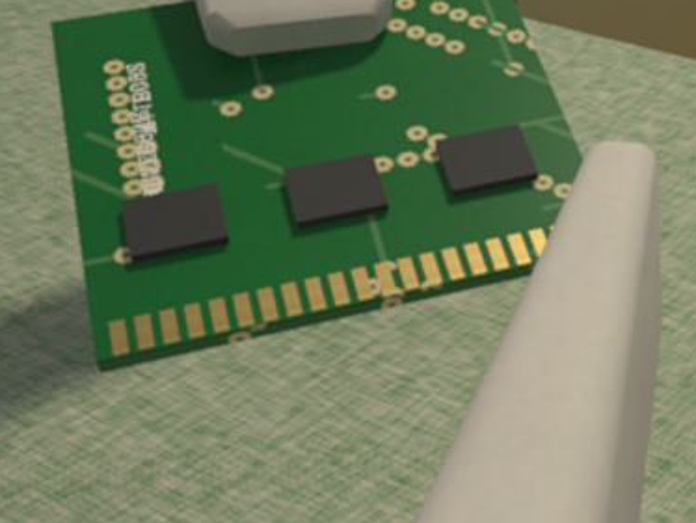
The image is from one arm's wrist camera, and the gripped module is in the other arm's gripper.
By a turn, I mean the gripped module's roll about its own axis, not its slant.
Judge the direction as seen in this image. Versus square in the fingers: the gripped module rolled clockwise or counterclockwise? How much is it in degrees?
Counterclockwise, 5°
